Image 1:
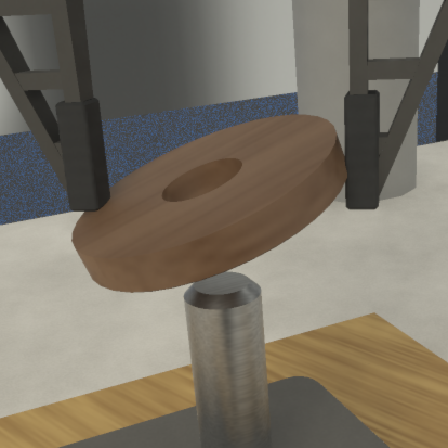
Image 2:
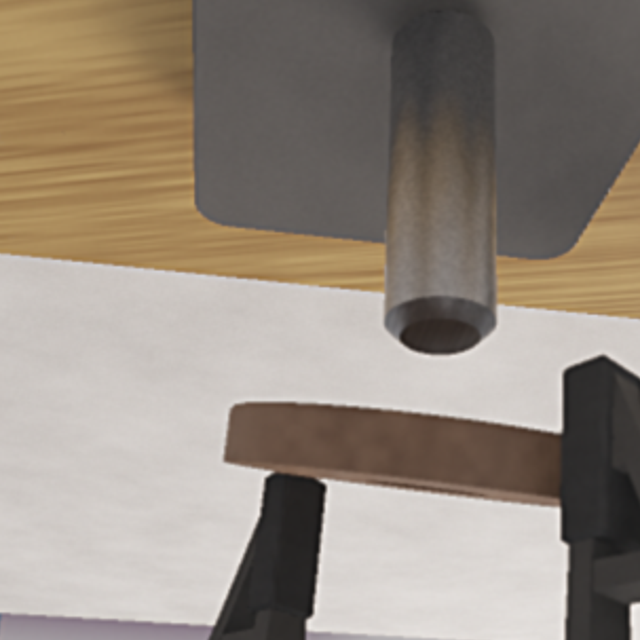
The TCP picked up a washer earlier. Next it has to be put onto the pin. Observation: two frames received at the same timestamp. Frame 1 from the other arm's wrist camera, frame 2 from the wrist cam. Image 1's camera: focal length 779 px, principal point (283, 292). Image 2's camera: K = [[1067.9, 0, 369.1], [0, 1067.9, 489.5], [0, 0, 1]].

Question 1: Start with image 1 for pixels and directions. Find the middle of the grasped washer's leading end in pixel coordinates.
(216, 212)

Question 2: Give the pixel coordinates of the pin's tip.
(221, 282)

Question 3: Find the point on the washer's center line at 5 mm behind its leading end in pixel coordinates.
(205, 186)

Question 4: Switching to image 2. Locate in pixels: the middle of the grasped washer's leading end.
(433, 433)

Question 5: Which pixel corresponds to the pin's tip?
(439, 337)

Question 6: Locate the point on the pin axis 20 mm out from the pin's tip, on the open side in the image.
(438, 494)

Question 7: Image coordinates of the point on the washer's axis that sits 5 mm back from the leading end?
(428, 476)

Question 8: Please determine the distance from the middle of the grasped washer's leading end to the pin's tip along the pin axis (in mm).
12.7 mm

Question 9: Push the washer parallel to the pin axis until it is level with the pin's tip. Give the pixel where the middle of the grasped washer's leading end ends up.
(434, 335)

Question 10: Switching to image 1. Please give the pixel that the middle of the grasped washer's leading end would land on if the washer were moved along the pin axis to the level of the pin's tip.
(223, 280)

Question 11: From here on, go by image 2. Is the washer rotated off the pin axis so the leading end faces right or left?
Right

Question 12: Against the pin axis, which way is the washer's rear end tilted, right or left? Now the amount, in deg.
Left, 6 degrees

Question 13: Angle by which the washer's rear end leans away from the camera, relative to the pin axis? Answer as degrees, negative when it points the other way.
17

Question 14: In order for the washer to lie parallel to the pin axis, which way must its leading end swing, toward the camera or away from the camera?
Away

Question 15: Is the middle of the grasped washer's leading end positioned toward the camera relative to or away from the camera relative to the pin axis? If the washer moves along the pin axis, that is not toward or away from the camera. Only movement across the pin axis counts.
Toward
